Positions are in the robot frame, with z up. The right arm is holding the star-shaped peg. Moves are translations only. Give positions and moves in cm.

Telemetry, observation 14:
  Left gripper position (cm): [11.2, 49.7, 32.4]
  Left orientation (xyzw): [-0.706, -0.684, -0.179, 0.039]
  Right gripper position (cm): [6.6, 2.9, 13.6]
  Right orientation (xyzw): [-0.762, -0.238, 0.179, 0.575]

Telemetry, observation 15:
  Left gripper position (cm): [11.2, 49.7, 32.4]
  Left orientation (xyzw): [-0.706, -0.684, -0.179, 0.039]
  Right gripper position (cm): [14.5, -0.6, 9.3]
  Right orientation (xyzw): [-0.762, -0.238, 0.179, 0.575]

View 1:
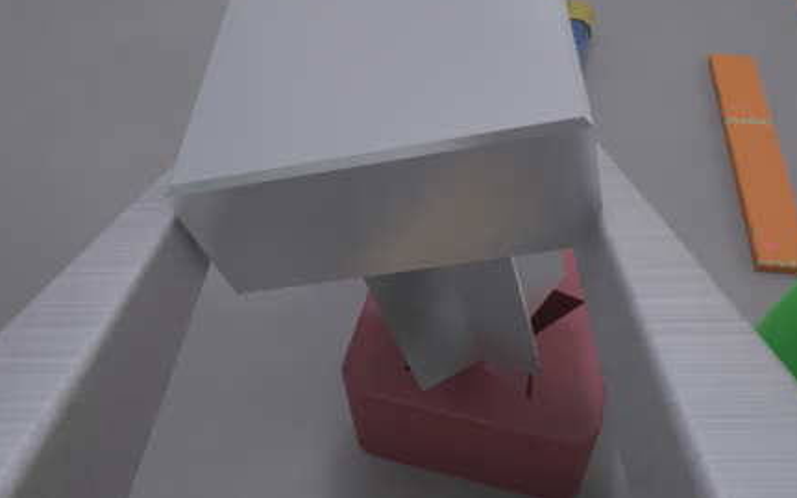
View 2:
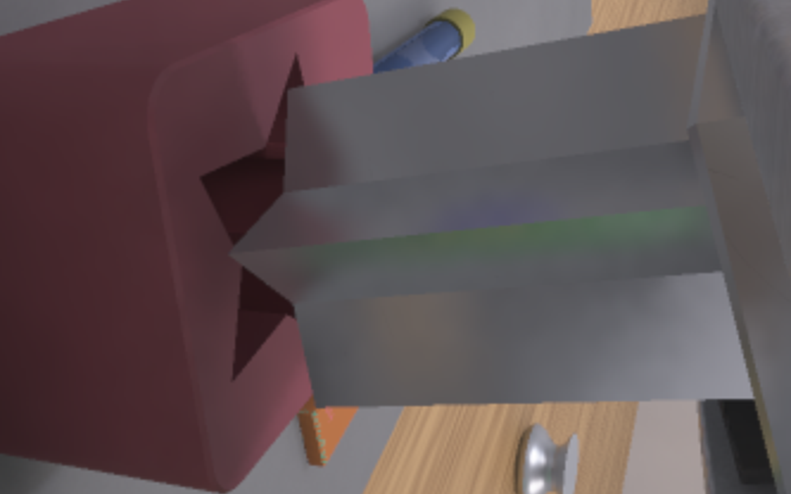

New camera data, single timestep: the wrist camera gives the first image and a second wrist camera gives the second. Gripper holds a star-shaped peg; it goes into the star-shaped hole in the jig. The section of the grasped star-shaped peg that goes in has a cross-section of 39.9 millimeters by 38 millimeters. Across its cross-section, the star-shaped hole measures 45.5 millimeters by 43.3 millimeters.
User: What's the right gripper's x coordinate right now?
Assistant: 14.5
